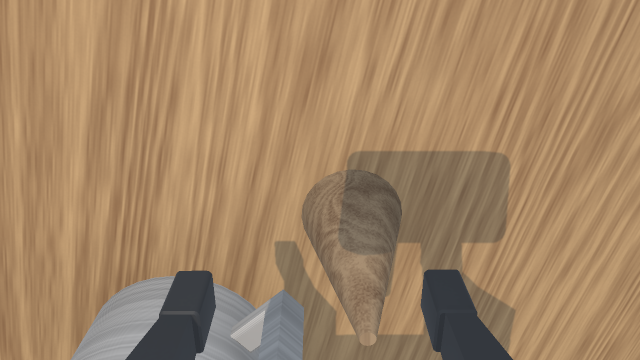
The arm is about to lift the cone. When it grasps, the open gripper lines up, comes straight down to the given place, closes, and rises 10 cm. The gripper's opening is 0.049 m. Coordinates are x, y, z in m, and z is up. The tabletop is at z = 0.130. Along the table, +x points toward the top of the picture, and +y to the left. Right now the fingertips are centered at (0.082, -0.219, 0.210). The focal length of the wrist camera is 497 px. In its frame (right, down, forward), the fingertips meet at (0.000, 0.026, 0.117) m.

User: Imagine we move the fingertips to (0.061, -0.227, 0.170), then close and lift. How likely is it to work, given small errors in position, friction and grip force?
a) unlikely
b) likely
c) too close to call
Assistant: b

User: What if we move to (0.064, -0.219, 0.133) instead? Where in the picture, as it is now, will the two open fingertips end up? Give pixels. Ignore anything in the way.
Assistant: (255, 204) and (380, 203)

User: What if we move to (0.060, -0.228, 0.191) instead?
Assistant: (264, 308) and (434, 307)

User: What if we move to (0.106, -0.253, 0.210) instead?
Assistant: (362, 199) and (588, 198)
